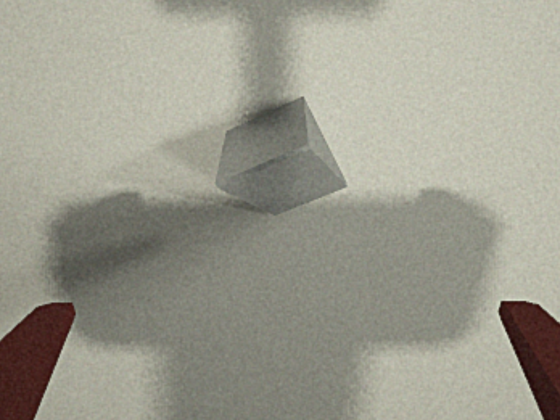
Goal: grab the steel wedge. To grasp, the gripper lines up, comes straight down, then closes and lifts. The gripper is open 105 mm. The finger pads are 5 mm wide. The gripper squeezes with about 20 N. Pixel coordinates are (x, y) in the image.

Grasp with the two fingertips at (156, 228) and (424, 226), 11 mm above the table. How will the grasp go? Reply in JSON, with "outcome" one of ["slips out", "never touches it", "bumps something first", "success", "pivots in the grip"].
{"outcome": "never touches it"}
